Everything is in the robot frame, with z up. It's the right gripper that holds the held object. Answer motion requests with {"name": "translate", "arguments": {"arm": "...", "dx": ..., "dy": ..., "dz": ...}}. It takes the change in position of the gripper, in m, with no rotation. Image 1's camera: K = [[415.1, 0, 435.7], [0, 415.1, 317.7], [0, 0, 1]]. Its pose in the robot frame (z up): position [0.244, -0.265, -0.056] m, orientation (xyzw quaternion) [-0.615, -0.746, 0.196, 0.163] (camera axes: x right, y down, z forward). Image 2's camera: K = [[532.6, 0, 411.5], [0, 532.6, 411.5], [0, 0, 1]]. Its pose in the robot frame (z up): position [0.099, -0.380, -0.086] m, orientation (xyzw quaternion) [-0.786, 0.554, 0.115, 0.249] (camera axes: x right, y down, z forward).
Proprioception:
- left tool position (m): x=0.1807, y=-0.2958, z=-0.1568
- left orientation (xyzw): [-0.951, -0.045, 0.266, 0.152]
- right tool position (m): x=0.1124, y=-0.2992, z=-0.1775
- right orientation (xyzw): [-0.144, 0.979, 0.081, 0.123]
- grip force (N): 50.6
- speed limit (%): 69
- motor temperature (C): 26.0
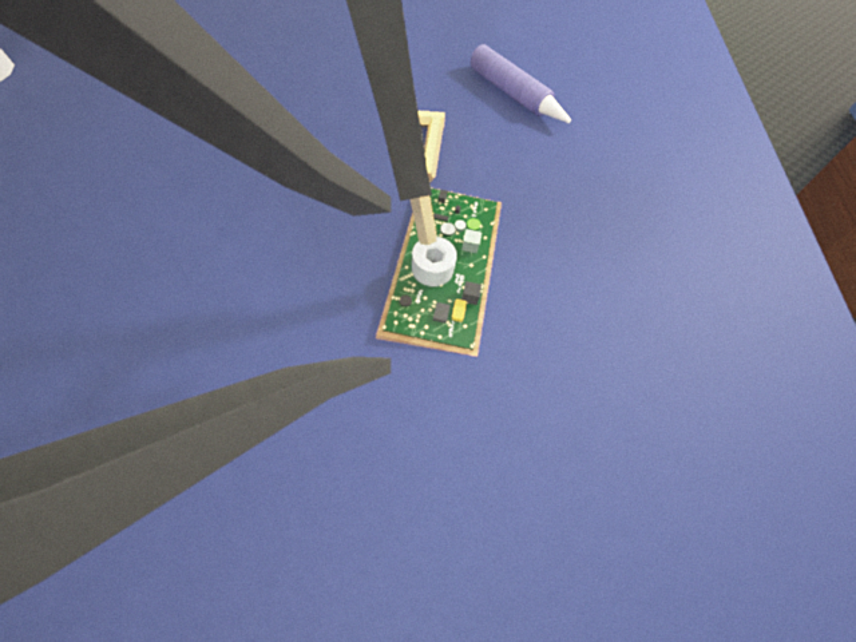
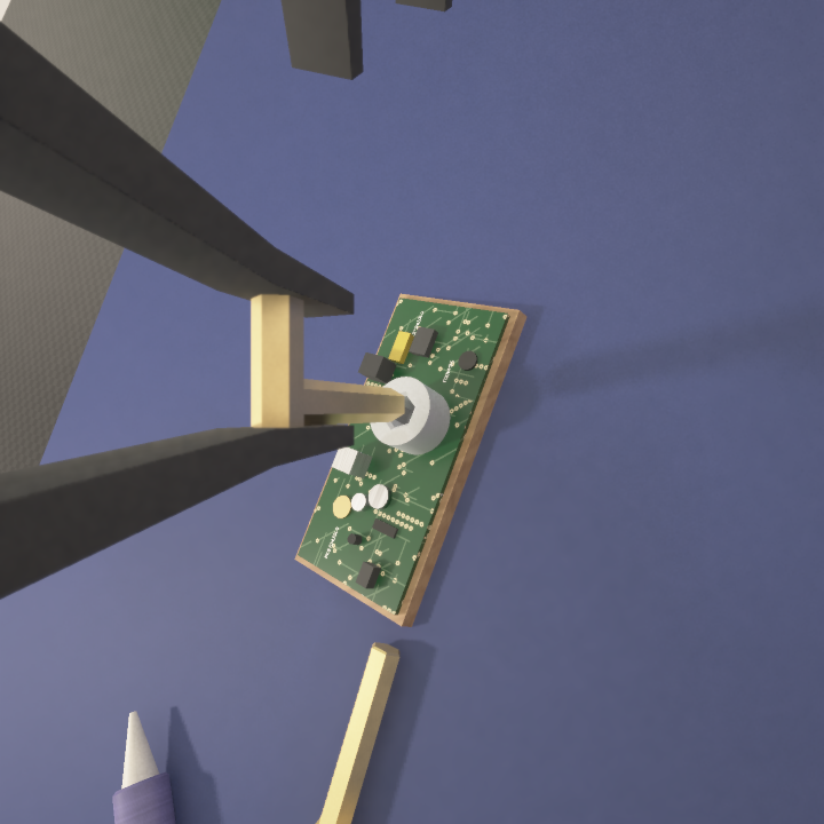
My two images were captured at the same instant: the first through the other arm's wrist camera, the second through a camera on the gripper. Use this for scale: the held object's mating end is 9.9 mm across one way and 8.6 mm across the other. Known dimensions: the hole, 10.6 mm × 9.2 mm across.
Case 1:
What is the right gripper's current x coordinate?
0.1124
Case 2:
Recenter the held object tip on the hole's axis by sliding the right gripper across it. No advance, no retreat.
{"name": "translate", "arguments": {"arm": "right", "dx": 0.0001, "dy": 0.0040, "dz": -0.0004}}
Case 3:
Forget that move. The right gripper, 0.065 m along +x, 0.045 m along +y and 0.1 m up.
{"name": "translate", "arguments": {"arm": "right", "dx": 0.0650, "dy": 0.0450, "dz": 0.1000}}
